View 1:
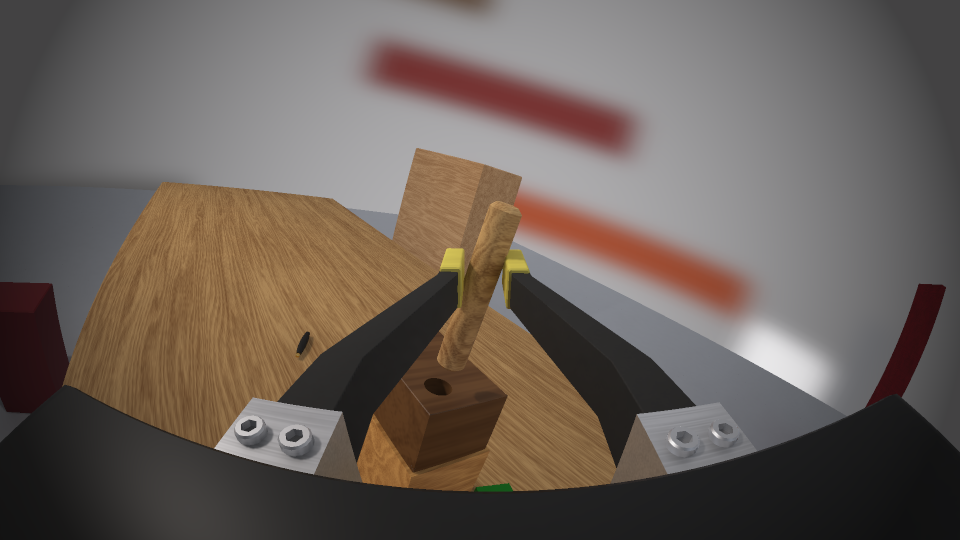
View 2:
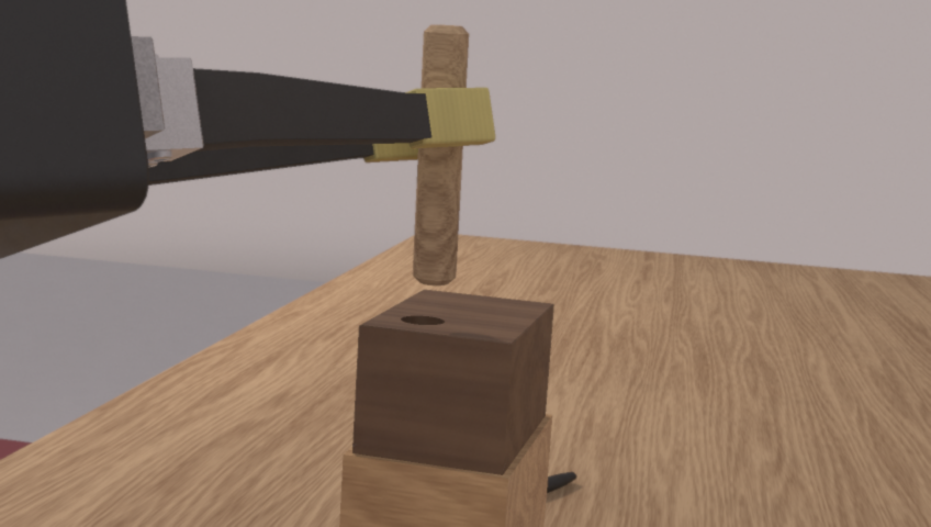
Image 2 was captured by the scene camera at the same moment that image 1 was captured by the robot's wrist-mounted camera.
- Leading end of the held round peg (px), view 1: [449, 365]
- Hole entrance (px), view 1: [438, 386]
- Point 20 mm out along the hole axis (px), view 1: [448, 350]
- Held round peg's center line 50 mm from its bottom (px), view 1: [486, 264]
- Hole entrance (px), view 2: [422, 320]
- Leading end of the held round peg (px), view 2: [433, 282]
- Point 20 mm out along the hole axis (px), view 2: [426, 254]
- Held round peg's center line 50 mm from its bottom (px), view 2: [442, 113]
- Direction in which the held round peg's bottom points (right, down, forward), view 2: [-0.05, 0.98, 0.21]
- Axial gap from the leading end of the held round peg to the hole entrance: 11.9 mm
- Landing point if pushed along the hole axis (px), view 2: [431, 321]
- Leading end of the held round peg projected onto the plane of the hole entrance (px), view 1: [443, 386]
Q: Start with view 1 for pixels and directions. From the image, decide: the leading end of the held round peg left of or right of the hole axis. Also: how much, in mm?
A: Right, 2.2 mm
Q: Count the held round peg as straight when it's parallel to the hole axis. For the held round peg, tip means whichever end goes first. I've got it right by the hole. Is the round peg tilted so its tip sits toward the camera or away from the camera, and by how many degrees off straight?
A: Tip away from the camera, 2°
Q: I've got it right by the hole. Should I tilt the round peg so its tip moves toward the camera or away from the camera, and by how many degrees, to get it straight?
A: Tip toward the camera, 2°
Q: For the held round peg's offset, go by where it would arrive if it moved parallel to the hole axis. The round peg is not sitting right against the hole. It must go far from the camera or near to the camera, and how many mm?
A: Near to the camera, by 1.7 mm.
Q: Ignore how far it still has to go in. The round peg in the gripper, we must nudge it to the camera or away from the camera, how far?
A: To the camera, 1.7 mm.
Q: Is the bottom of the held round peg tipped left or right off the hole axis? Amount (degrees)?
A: Left, 2°
